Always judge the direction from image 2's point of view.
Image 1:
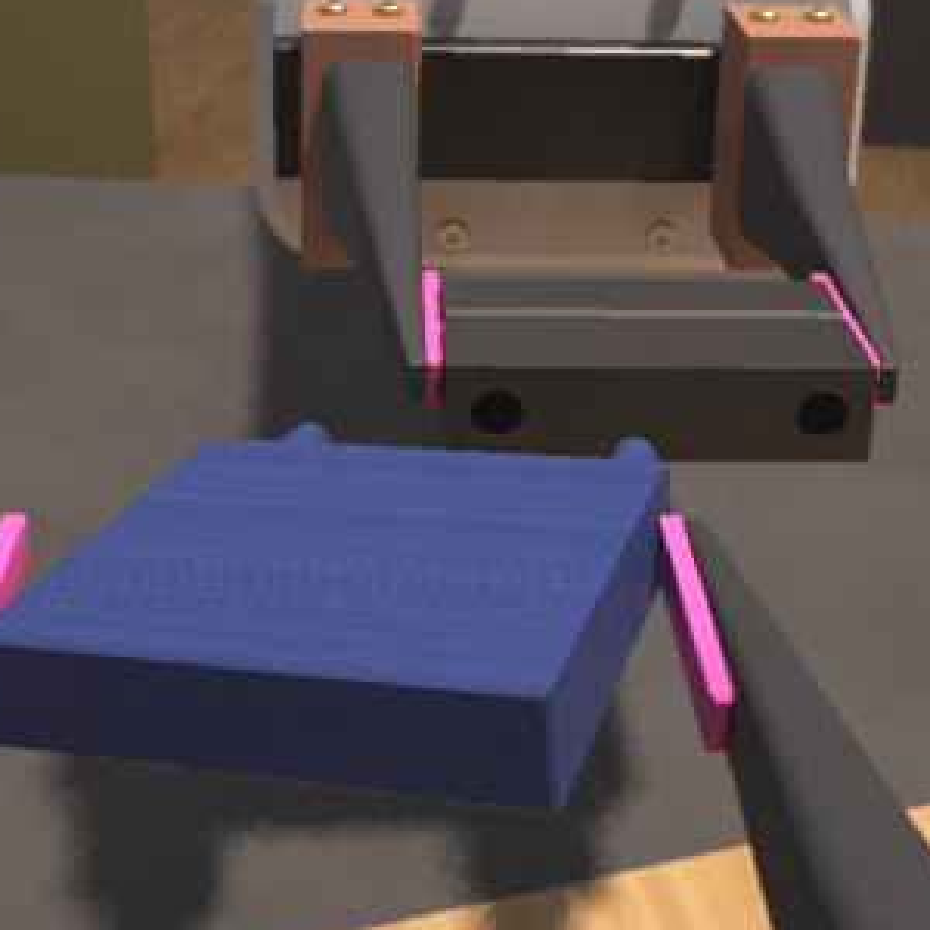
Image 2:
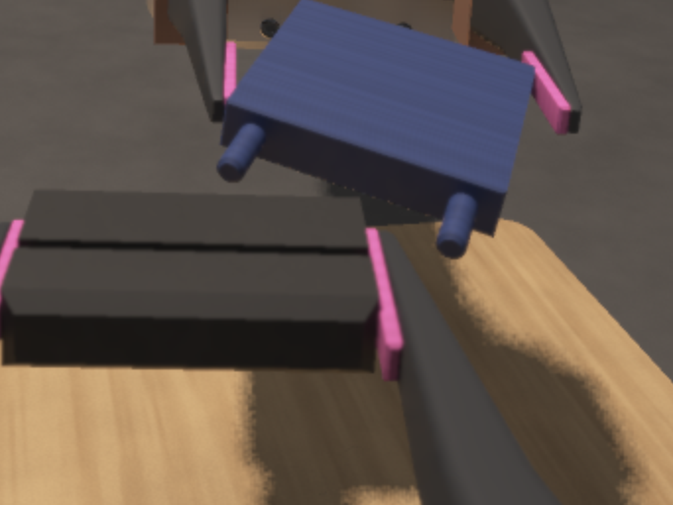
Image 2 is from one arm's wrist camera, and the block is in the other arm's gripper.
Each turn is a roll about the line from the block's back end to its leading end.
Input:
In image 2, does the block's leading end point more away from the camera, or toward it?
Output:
toward
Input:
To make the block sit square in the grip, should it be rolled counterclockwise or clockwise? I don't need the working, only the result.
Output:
counterclockwise
